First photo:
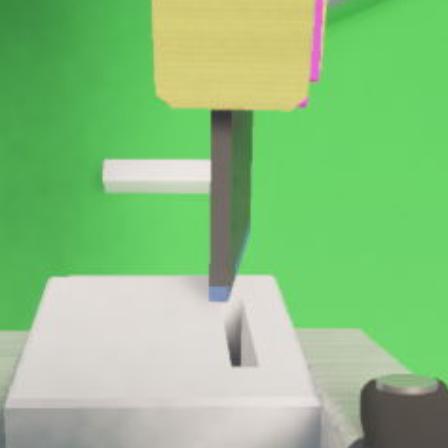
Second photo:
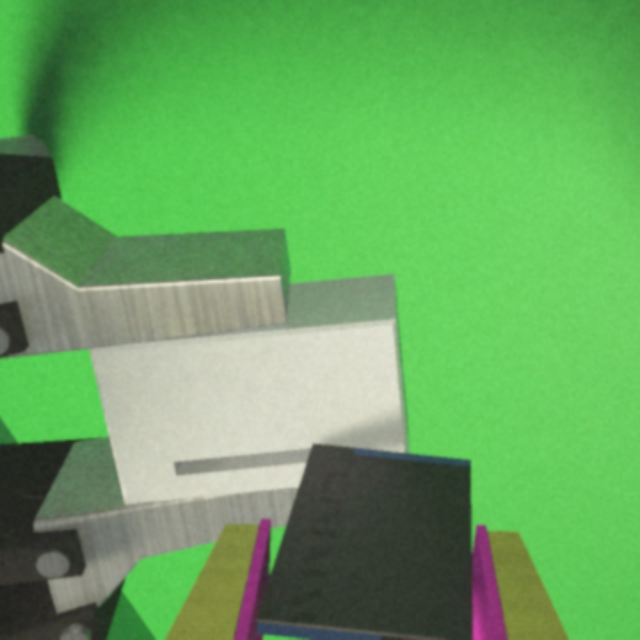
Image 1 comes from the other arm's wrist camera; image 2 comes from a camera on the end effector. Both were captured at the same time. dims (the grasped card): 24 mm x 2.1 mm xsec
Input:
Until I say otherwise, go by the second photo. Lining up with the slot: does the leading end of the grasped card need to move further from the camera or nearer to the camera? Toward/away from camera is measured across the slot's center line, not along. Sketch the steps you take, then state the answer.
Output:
The second photo: leading end at [391, 456], slot at [255, 460]
The first photo: leading end at [230, 265], slot at [237, 329]
Let g be the gap along the axis, d the offset away from the second photo's camera, and s the offset to the right in the second photo
s ≈ 20.2 mm
In the second photo it looks -4.4 mm out along the axis: 0.6 g + 0.79 d - 0.11 s = -4.4
In the first photo it looks 7.4 mm out along the axis: 0.96 g - 0.04 d + 0.28 s = 7.4
Solving: g = 1.6 mm, d = -4.0 mm
Answer: further
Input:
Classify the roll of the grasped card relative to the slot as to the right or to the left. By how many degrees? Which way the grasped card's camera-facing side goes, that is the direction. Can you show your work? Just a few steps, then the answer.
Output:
Across its leading end, its midline runs from [312, 448] to [470, 464]
Matched to the slot, that would run from [313, 459] to [470, 453]
So it's rolled about 9° to the right
Answer: right, 9 degrees
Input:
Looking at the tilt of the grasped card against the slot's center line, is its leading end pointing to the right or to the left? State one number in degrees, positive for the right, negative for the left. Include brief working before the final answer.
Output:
Leading end at [391, 456]
30 mm back along its center line: [366, 624]
If it were straight, that would be at [393, 622]
The difference has a component of 27.1 px to the left
At about 8.87 px/mm, that's 27.1 / 8.87 = 3.1 mm
Its tail end leans asin(3.1 / 30) = 6° that way, so its leading end points to the right
Answer: 6
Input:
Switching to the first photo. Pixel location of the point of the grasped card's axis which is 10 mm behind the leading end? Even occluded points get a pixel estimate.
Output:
[232, 181]
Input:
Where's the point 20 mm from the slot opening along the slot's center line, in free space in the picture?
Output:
[240, 126]
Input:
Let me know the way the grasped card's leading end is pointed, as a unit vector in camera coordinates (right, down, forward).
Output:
[0.01, 0.89, 0.45]
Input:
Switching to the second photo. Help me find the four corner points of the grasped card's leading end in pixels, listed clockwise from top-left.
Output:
[312, 442], [470, 458], [469, 470], [312, 454]
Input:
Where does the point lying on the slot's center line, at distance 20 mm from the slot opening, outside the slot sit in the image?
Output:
[229, 560]
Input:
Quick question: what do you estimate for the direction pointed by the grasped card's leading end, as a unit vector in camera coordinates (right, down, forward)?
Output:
[0.04, -0.30, 0.95]
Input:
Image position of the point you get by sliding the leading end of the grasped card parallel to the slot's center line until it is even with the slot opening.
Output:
[391, 449]
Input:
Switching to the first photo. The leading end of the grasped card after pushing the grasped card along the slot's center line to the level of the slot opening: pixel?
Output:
[230, 279]
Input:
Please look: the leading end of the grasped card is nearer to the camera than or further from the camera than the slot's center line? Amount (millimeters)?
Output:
further, 20.6 mm
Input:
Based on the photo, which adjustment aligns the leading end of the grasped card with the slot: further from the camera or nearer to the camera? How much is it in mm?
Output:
nearer, 20.6 mm
